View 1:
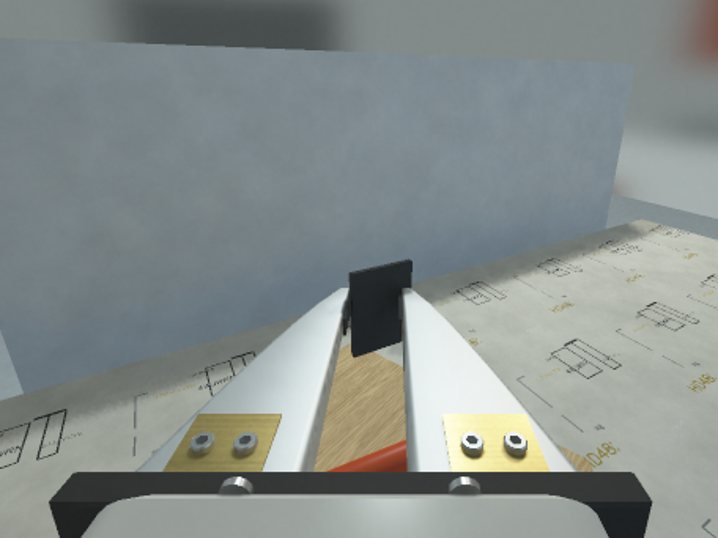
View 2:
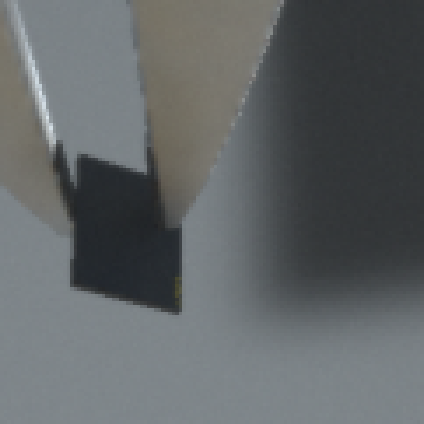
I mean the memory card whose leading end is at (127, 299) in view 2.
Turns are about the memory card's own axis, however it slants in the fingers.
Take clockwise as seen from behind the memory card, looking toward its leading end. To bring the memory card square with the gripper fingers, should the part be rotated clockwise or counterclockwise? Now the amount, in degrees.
Clockwise, 31°
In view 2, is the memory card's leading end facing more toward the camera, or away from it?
Toward
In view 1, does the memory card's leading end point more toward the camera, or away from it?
Away
